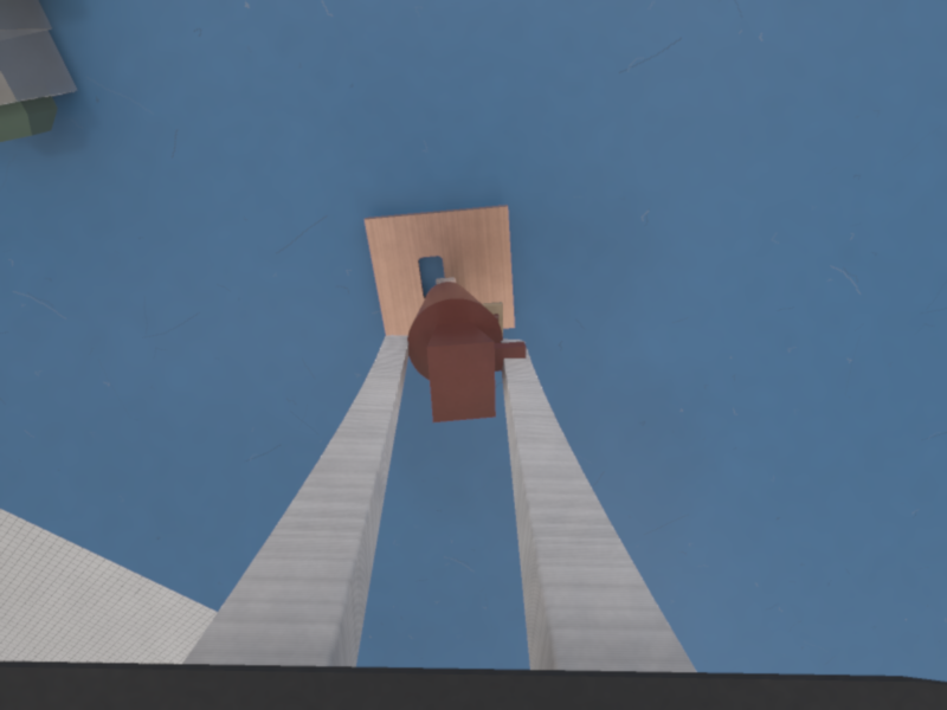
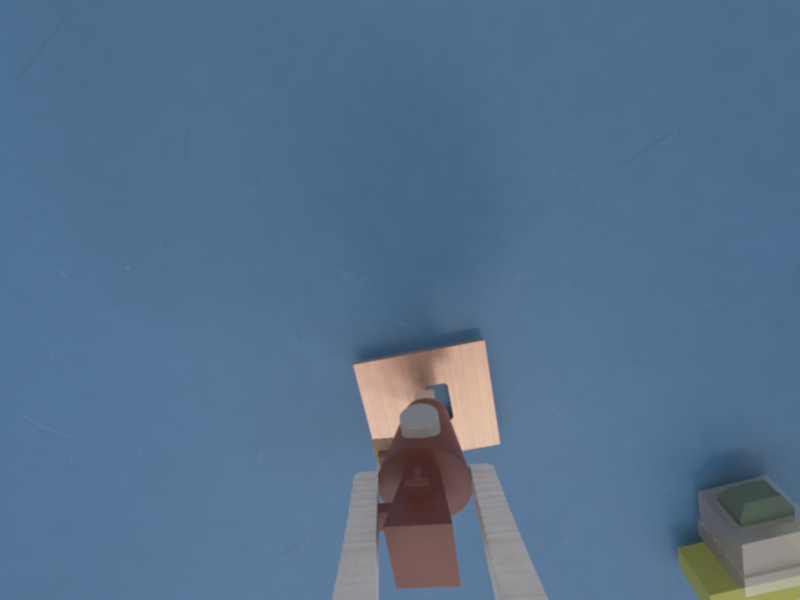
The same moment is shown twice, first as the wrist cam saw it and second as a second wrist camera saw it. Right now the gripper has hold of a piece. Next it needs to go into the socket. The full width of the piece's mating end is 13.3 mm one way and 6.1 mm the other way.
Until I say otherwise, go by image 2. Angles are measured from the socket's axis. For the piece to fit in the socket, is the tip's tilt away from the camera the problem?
No
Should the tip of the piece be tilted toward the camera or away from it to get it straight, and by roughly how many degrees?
Away from the camera, 3°
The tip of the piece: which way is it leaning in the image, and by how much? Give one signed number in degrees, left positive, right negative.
-5°
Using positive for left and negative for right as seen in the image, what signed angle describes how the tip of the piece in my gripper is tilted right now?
-5°
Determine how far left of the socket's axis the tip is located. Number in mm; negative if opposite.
+4
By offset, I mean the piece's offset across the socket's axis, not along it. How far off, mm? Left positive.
4 mm
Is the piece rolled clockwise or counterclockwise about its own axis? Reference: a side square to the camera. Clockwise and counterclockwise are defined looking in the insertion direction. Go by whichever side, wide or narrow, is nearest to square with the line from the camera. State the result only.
Counterclockwise
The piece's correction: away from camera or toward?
Away from the camera.
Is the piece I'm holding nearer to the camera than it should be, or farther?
It's nearer than it should be.
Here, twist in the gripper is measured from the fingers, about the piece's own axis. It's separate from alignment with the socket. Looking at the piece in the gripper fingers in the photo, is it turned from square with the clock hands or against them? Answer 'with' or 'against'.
against
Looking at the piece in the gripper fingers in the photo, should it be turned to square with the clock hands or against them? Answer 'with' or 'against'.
with
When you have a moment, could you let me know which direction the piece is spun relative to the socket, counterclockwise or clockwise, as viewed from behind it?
Clockwise
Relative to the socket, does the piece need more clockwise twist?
No.
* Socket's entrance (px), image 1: x=432, y=278
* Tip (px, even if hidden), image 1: x=446, y=297
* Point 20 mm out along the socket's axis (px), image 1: x=429, y=304
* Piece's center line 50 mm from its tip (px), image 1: x=460, y=371
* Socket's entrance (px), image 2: x=439, y=403
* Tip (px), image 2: x=426, y=406
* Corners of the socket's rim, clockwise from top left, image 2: x=424, y=386, x=447, y=382, x=454, y=419, x=431, y=423
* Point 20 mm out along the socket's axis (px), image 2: x=445, y=439
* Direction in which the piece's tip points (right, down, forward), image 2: [0.06, -0.41, 0.91]
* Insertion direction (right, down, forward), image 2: [-0.02, -0.35, 0.94]
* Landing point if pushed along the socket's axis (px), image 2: x=425, y=395
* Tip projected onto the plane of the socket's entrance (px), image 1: x=447, y=288
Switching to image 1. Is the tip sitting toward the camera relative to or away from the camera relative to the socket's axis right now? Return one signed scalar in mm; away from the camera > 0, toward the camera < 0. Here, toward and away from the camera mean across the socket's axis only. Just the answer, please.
+3
